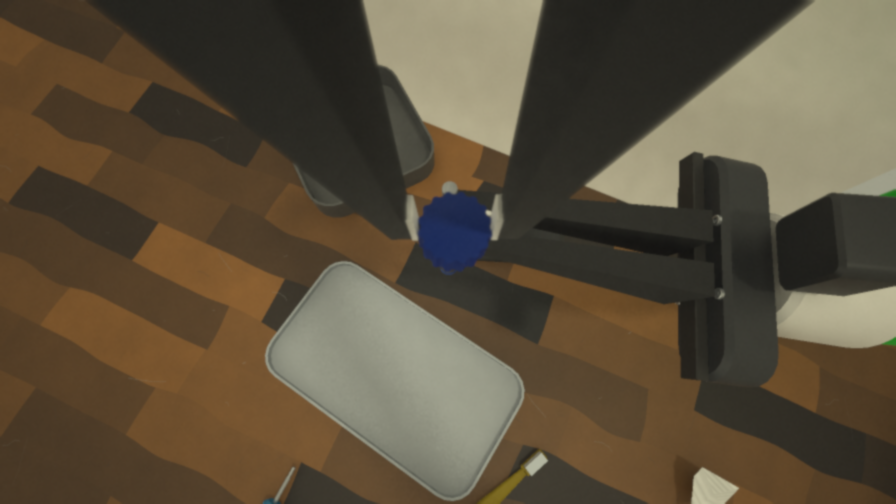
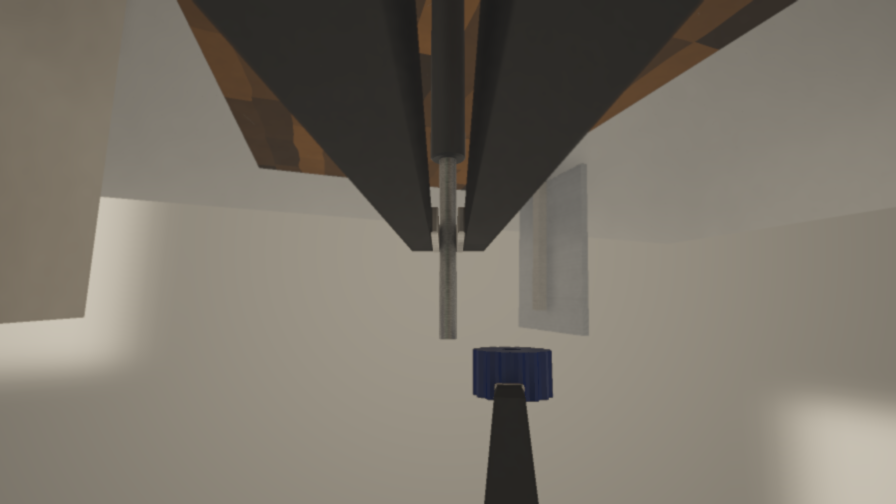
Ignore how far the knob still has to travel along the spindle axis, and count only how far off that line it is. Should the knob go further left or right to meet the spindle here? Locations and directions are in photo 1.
left
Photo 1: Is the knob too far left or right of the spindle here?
right
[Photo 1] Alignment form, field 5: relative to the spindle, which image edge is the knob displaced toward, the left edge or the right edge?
Right edge
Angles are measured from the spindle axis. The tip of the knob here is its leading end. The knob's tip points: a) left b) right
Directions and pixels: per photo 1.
a
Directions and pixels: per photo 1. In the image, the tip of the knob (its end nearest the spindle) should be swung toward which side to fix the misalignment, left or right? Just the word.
right
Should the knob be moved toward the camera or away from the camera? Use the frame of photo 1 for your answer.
away from the camera
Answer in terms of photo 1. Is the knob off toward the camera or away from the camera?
toward the camera
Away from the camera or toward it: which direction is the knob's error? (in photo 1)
Toward the camera.
